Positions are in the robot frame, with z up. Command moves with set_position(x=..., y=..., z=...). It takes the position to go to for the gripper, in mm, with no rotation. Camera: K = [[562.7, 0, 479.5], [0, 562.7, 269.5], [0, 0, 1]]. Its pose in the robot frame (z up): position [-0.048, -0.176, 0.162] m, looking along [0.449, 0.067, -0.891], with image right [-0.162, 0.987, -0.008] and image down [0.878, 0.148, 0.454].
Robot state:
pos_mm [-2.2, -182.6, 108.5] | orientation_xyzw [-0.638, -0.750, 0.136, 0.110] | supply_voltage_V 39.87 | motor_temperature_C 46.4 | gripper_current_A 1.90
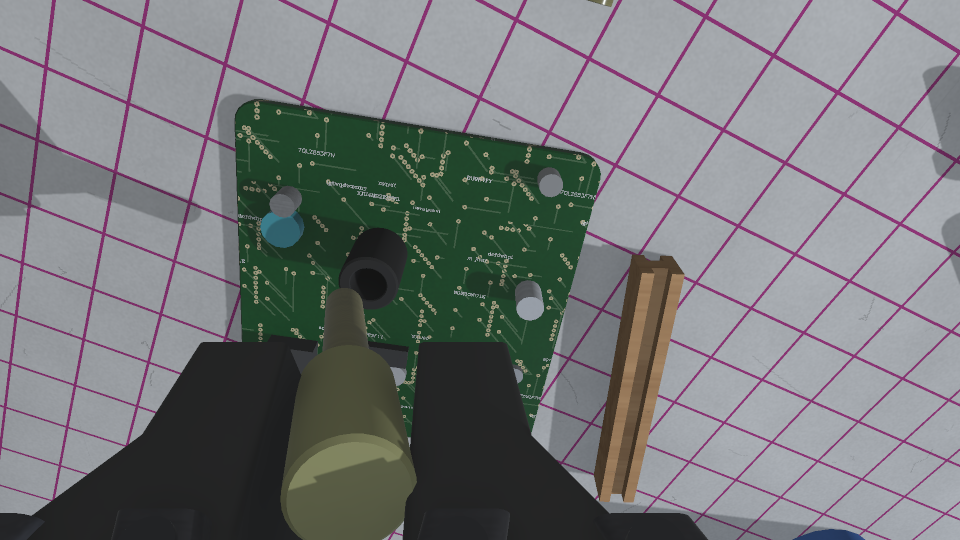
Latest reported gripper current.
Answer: 1.90 A
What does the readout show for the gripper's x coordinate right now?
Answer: -2.2
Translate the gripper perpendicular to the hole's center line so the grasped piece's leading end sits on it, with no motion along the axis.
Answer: set_position(x=-2.3, y=-179.9, z=108.5)
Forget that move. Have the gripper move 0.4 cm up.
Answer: set_position(x=-2.2, y=-182.6, z=112.5)
